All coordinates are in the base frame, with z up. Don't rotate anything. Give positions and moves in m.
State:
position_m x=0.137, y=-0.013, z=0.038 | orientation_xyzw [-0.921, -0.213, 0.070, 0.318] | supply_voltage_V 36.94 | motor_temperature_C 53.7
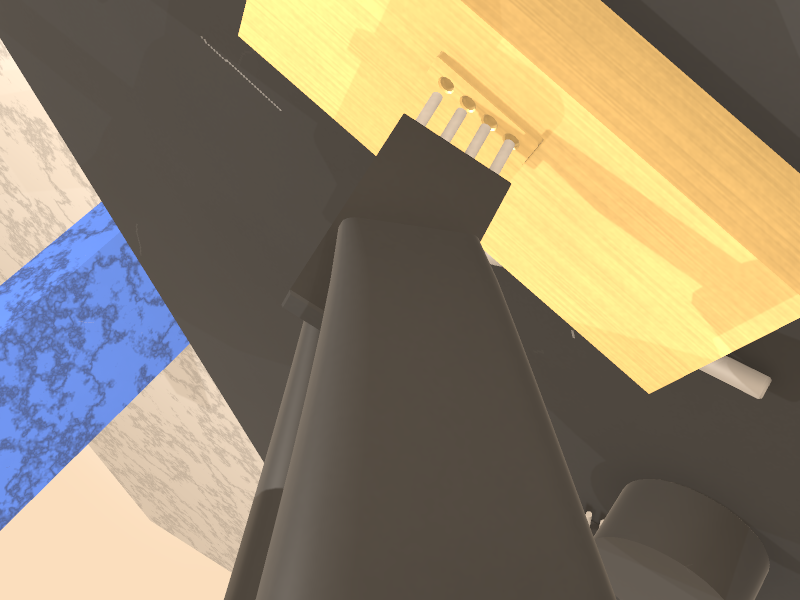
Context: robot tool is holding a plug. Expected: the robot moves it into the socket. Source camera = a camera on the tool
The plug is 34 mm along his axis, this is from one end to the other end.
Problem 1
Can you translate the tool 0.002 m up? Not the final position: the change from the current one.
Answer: x=0.000, y=0.000, z=0.002

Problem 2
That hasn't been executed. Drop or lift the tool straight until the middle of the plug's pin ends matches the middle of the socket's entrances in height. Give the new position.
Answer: x=0.137, y=-0.013, z=0.037

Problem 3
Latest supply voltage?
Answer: 36.94 V
